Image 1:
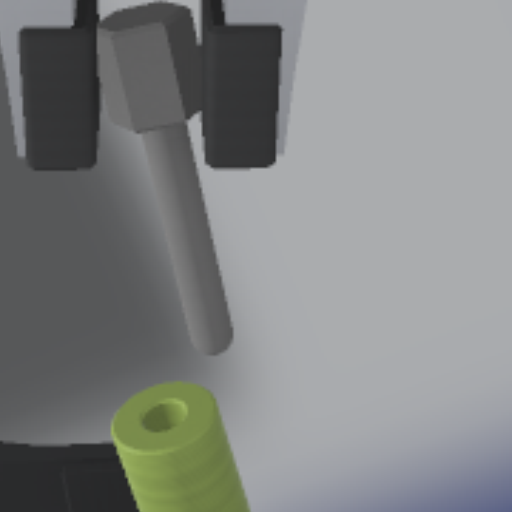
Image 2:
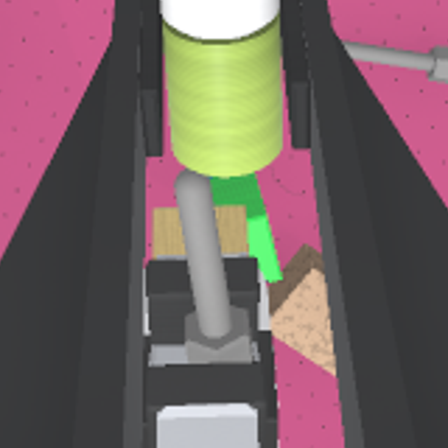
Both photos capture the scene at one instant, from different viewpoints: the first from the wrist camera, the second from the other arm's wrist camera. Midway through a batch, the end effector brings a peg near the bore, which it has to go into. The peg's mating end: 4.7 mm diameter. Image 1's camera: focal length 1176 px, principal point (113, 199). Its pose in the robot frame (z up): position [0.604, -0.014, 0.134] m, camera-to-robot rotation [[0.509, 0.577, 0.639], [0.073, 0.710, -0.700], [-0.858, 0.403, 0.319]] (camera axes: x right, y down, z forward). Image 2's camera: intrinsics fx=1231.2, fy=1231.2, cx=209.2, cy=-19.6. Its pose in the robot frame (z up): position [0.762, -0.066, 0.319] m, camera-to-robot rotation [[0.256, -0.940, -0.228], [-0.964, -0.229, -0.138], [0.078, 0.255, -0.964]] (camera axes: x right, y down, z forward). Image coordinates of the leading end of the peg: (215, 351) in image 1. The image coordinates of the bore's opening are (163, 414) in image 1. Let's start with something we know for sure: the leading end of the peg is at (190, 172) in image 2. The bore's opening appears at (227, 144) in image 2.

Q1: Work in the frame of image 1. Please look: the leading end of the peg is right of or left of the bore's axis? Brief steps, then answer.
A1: Tip at (215, 351), bore at (163, 414)
Gap along the axis ≈ 10.7 mm
Pushed straight in, it lands at (238, 426)
Its miss has a component of 68.3 px right
Scale that way ≈ 8.58 px/mm
Offset = 68.3 / 8.58 = 8.0 mm
Answer: right

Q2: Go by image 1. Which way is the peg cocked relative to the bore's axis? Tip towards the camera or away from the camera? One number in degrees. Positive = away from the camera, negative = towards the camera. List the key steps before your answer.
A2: Tip at (215, 351)
30 mm back along its center line: (157, 98)
If it were straight, that would be at (142, 110)
The difference has a component of 7.5 px away from the camera
At about 3.89 px/mm, that's 7.5 / 3.89 = 1.9 mm
Its back end leans asin(1.9 / 30) = 4° that way, so its tip points towards the camera
Answer: -4

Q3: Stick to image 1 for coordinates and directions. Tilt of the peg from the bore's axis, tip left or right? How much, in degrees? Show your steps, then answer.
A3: Tip at (215, 351)
30 mm back along its center line: (157, 98)
If it were straight, that would be at (142, 110)
The difference has a component of 18.5 px right
At about 10.06 px/mm, that's 18.5 / 10.06 = 1.8 mm
Its back end leans asin(1.8 / 30) = 3° that way, so its tip points left
Answer: 3° left

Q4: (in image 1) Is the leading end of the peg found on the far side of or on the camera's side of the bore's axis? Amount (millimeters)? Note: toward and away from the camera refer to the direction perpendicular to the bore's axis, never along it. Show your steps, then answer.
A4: Image 1: tip at (215, 351), bore at (163, 414)
Image 2: tip at (190, 172), bore at (227, 144)
Let g be the gap along the axis, d the offset away from image 1's camera, and s the offset to the right in image 1
s ≈ 8.0 mm
In image 1 it looks 4.6 mm out along the axis: 0.8 g + 0.6 d - 0.02 s = 4.6
In image 2 it looks -5.0 mm across the axis (right is positive): 0.99 d + 0.16 s = -5.0
Solving: g = 10.7 mm, d = -6.3 mm
Answer: 6.3 mm to the camera's side

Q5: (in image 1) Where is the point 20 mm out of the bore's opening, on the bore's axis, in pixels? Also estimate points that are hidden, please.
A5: (116, 276)

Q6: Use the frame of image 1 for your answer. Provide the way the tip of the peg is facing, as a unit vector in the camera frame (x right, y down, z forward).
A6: [0.23, 0.89, 0.39]

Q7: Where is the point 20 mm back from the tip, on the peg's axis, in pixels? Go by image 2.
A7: (208, 282)

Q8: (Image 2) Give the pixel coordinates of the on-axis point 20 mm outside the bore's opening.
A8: (234, 272)

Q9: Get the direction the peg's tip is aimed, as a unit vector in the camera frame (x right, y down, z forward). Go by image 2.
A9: [-0.12, -0.84, -0.53]

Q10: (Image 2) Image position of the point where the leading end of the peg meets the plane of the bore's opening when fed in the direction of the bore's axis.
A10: (185, 103)
